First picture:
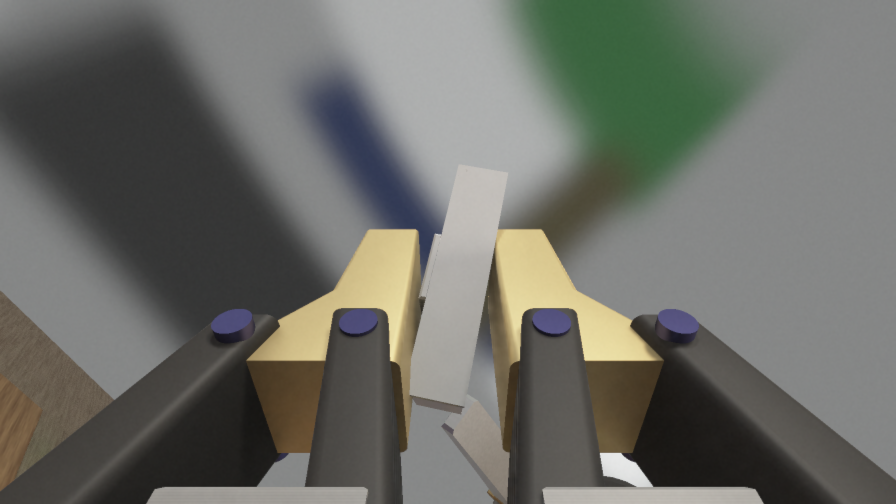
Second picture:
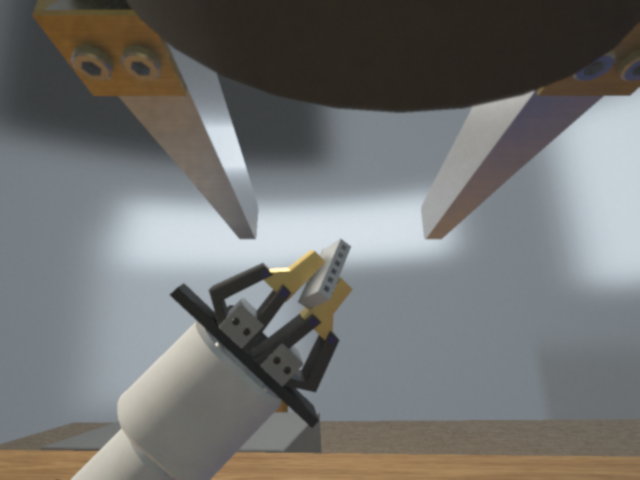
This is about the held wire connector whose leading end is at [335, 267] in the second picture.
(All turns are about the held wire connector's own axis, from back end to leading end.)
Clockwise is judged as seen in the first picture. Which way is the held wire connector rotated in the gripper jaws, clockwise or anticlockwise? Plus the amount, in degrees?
12° clockwise
